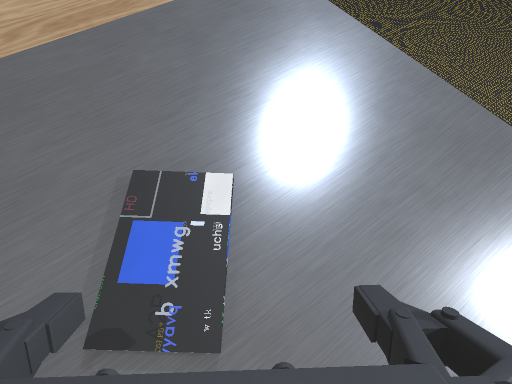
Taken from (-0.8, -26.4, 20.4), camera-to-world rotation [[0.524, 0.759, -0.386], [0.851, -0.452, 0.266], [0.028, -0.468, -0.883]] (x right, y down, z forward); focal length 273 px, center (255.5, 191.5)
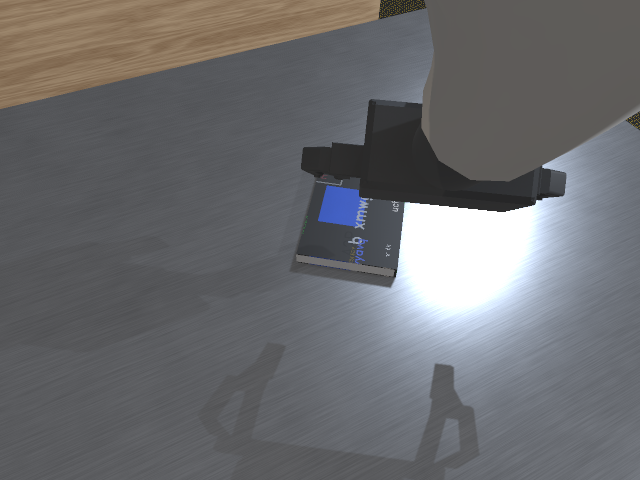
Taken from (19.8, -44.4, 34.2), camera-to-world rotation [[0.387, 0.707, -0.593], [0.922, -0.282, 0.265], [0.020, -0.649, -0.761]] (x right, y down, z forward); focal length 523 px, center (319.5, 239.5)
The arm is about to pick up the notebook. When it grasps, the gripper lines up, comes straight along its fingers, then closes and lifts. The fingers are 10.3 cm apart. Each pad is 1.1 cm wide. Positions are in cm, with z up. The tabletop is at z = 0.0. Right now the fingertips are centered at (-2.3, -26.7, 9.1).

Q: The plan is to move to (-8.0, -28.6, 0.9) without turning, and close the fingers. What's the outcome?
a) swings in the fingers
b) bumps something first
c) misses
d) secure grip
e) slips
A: d

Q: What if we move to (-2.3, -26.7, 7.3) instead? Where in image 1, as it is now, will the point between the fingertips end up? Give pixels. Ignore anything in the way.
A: (224, 306)

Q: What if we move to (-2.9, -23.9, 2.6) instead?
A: (264, 280)

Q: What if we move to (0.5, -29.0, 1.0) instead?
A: (220, 382)

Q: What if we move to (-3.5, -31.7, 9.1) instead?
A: (79, 350)

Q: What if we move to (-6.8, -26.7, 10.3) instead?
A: (167, 199)

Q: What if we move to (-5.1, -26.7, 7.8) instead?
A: (195, 250)
